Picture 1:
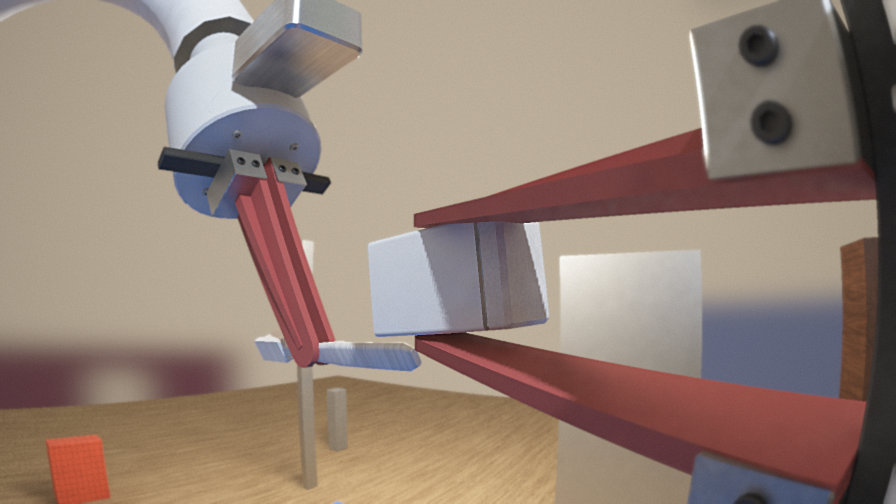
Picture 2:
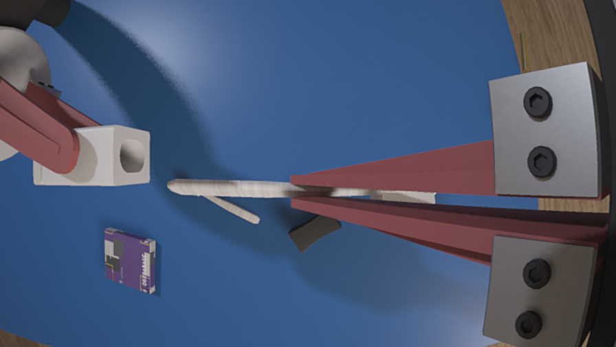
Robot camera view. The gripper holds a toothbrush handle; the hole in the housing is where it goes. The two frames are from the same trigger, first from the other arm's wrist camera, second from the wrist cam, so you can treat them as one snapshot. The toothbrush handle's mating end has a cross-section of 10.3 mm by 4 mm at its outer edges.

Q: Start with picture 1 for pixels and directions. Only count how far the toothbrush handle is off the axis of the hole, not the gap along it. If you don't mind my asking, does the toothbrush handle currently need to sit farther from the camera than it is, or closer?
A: closer

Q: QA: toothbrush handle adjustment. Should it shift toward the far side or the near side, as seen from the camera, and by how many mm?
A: Near side, 12.2 mm

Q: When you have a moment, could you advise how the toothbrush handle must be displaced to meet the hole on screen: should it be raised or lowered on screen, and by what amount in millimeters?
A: Raised, 20.9 mm

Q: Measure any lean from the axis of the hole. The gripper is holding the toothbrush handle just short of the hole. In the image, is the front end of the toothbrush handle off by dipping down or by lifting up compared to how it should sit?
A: down
